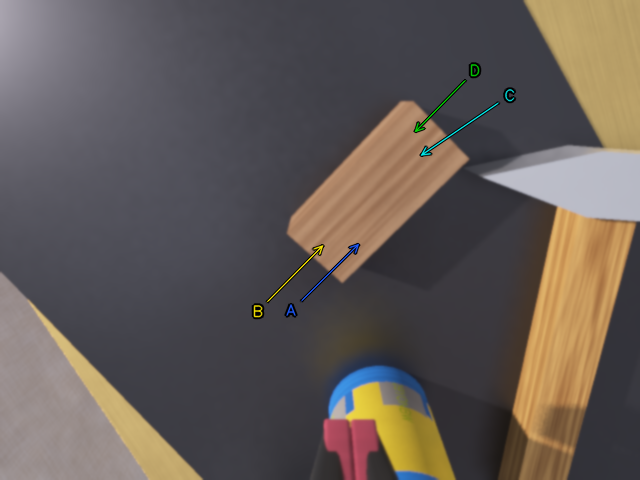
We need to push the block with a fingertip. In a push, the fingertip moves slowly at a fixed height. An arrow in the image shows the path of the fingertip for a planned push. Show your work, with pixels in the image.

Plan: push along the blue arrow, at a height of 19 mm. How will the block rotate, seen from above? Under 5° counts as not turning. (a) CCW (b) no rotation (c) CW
Center of mass: (372, 190)
Path: (301, 300) to (358, 244)
Looking along the push, its line passes 12 mm right of the center of mass.
Pushing on the right turns it counterclockwise.
Answer: a
